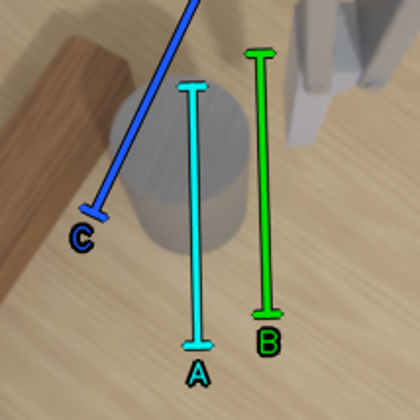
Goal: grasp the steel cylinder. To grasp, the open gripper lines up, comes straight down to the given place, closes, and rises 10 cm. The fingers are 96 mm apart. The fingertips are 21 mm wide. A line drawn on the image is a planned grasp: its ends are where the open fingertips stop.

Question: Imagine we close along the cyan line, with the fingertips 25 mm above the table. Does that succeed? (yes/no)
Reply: yes
